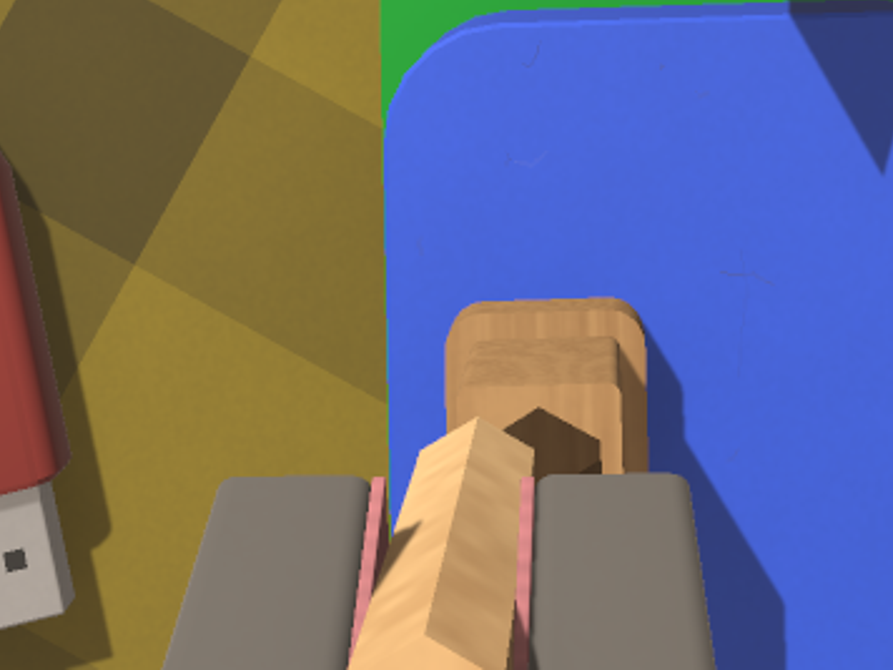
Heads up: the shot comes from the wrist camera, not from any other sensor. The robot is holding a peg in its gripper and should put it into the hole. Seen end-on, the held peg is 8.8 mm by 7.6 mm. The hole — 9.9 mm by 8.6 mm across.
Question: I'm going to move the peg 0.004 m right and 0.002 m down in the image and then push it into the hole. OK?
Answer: Yes. It's already straight, so go ahead.
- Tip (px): (477, 483)
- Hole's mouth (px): (540, 479)
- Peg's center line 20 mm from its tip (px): (457, 576)
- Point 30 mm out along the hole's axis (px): (524, 619)
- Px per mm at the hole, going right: 14.2
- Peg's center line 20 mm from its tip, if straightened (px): (457, 576)
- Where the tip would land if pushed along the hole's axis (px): (483, 454)
